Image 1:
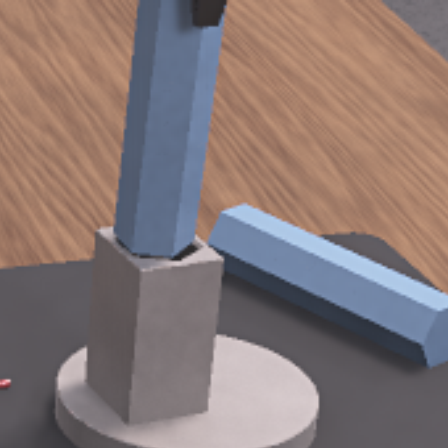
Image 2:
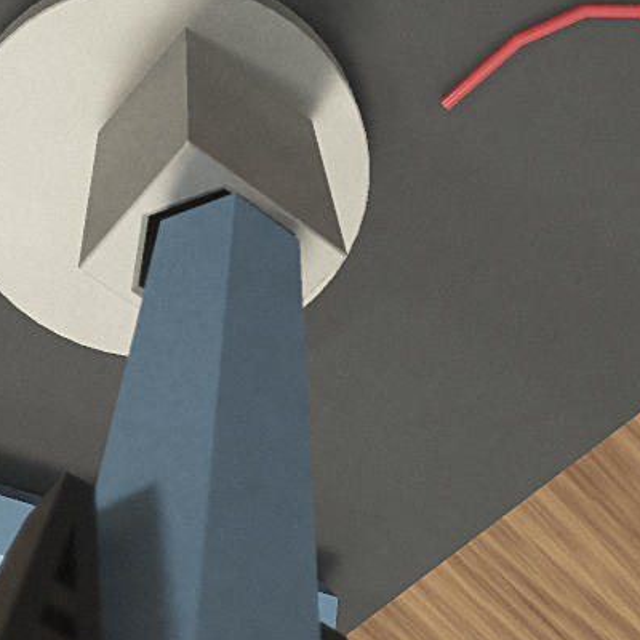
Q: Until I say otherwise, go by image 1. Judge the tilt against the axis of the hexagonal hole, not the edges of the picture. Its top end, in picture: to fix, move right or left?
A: left
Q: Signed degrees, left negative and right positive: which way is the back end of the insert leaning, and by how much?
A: +2°
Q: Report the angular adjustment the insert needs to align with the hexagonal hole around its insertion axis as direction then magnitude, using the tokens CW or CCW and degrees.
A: CW 2
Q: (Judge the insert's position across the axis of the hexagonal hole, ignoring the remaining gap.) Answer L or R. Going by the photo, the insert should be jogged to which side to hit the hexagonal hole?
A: R
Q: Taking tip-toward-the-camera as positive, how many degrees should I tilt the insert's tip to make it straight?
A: 8 degrees
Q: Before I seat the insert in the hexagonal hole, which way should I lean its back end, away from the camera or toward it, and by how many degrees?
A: Away from the camera, by 8 degrees.
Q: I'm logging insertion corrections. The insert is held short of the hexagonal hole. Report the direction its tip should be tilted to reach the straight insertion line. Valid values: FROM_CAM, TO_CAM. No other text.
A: TO_CAM
